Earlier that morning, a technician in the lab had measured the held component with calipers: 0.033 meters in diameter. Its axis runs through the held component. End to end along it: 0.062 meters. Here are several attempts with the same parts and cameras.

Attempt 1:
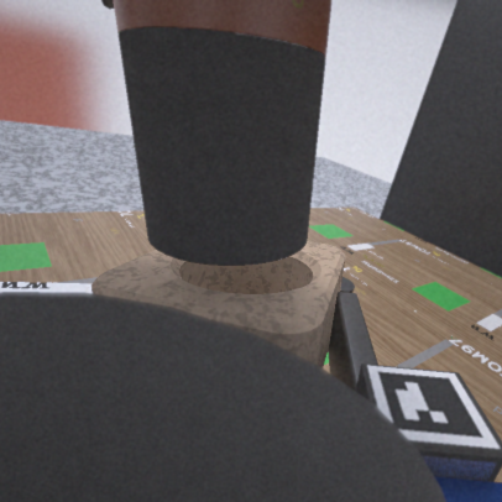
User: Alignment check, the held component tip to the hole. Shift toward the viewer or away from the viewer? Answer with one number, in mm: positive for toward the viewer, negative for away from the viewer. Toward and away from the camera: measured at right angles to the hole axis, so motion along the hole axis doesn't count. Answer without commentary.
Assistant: -13.8
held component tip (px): [230, 234]

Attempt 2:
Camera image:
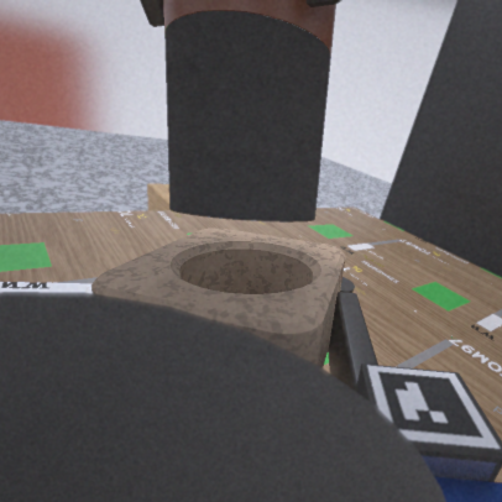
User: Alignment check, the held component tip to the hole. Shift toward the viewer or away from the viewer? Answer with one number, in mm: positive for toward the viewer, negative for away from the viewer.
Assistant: -6.3
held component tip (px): [244, 214]

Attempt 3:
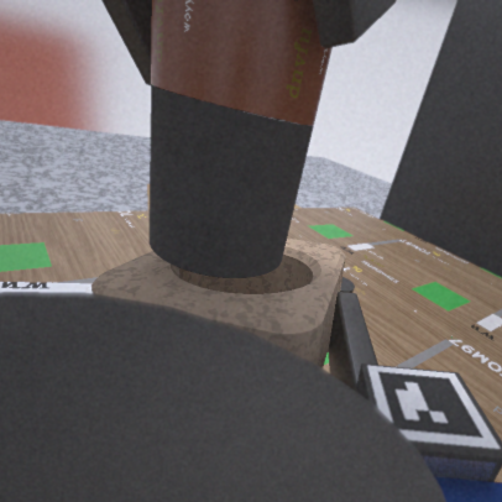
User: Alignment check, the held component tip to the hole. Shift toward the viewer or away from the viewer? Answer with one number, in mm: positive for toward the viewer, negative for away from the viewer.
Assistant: -1.4
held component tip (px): [218, 246]

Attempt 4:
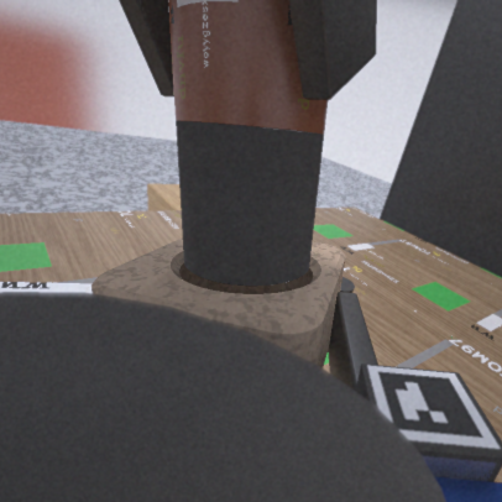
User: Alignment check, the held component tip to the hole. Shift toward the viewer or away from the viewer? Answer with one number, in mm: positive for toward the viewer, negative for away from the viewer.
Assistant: 0.0
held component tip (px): [248, 261]

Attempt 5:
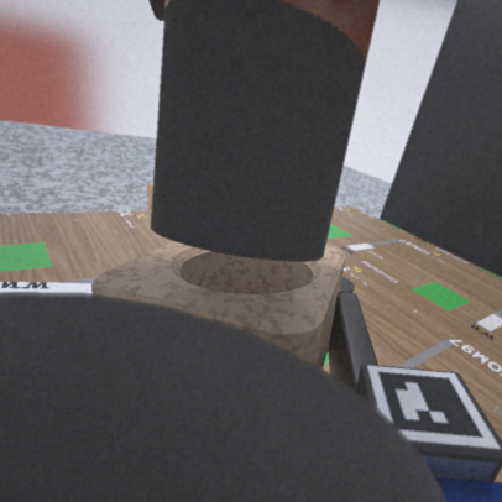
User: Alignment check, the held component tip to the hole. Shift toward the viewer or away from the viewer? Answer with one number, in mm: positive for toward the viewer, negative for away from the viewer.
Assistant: -20.8
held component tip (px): [240, 240]
